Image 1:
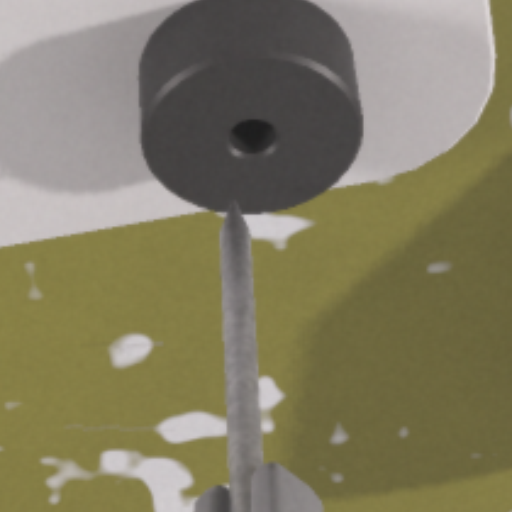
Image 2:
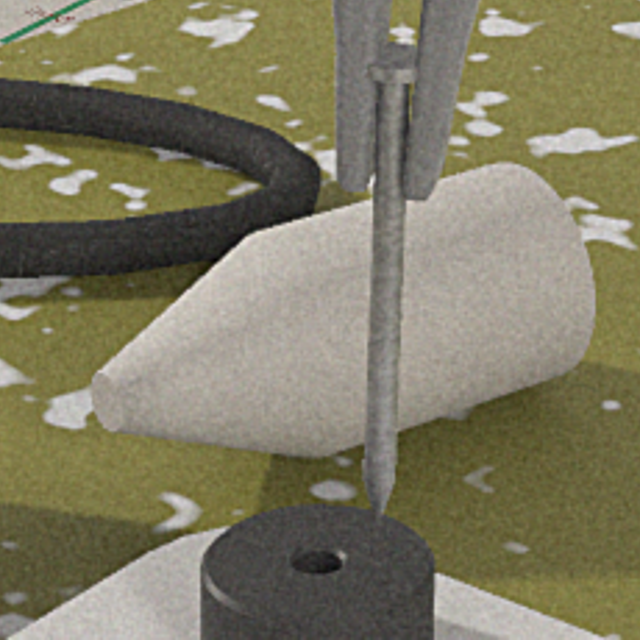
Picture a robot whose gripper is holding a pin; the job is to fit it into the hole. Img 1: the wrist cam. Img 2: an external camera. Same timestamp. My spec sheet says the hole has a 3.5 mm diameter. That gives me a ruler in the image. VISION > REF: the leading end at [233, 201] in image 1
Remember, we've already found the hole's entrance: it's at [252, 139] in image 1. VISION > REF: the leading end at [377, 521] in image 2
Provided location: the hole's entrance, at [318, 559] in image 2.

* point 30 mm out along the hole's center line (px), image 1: [282, 460]
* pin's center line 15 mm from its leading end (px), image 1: [240, 353]
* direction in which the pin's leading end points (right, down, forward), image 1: [-0.04, -0.69, 0.73]
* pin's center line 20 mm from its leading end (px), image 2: [386, 271]
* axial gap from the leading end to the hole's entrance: 2.2 mm
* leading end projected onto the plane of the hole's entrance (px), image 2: [377, 547]
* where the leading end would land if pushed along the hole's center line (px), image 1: [231, 180]

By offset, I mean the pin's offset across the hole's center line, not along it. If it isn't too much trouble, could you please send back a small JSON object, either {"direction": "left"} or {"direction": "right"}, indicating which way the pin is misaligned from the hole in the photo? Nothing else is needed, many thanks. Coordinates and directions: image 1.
{"direction": "left"}

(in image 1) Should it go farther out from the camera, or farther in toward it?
Farther in toward the camera, 4.2 mm.

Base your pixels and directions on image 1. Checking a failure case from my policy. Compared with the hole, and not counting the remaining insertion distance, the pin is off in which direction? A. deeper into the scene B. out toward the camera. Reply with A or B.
A

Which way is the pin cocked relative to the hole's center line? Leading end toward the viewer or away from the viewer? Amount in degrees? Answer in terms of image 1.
0.5° toward

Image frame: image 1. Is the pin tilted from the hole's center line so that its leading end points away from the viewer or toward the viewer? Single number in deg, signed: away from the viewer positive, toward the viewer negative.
-0.5

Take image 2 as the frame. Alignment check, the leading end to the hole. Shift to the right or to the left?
left

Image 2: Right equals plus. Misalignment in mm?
4.3 mm
